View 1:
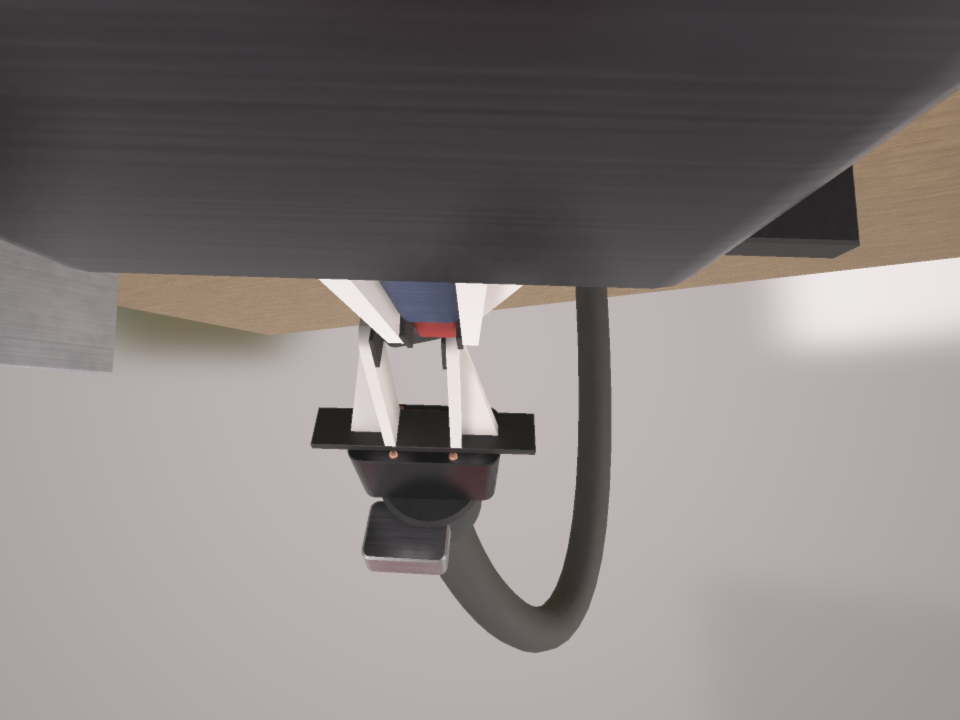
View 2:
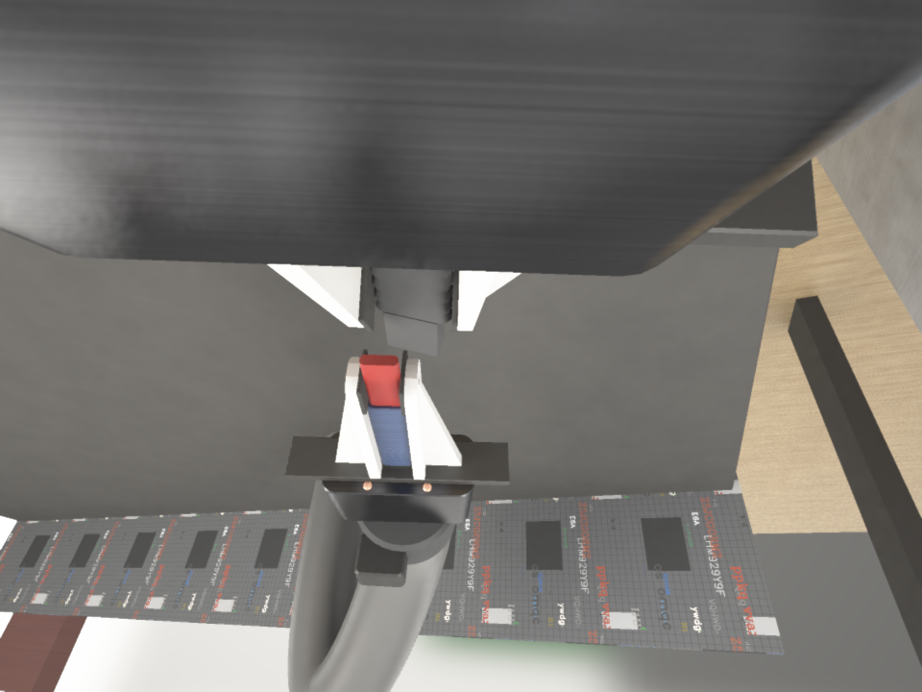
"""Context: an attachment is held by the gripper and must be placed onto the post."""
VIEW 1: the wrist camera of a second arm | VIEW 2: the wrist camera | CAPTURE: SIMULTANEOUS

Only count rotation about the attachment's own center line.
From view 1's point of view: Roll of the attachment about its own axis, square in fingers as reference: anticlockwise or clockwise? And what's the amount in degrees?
anticlockwise, 13°
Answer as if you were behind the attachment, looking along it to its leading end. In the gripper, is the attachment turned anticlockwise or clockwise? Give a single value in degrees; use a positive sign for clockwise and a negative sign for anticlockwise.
+13
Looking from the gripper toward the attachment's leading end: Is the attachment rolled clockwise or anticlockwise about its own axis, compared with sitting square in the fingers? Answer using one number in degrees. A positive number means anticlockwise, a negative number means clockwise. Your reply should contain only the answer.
-13
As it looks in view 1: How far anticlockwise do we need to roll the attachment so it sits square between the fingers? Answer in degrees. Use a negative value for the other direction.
-13
